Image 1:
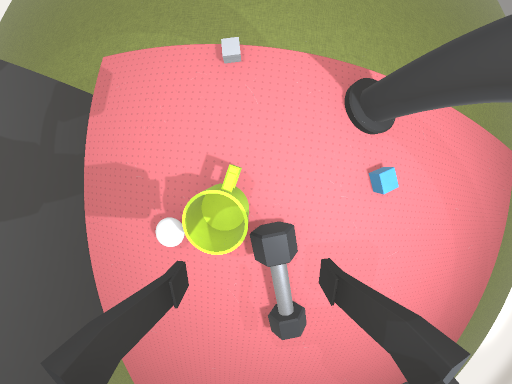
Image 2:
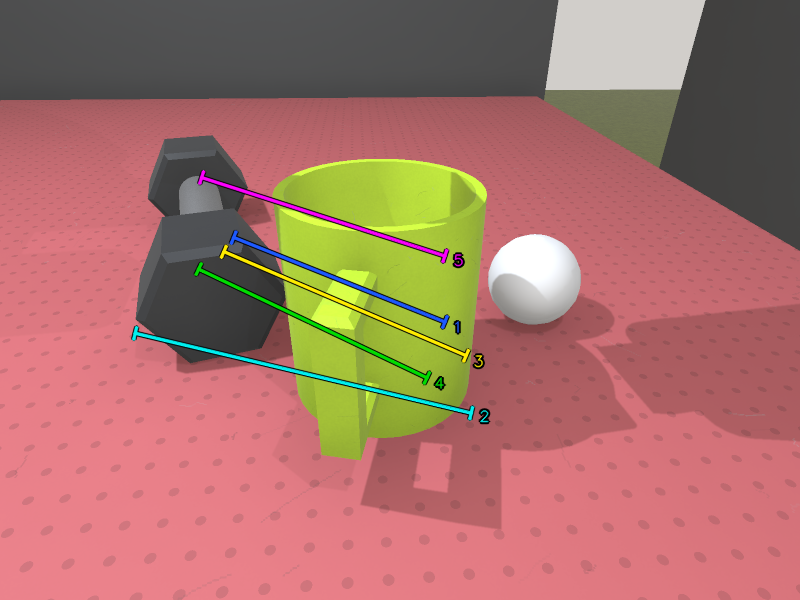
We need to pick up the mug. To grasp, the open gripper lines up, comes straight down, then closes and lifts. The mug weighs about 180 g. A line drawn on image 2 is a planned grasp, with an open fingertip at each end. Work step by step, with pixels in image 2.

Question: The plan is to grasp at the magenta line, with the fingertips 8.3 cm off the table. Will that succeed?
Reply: Open fingertips: (201, 177) and (444, 255)
Way in: clear.
Between the pads: nothing. They close 0.3 cm short of it.
Answer: No.
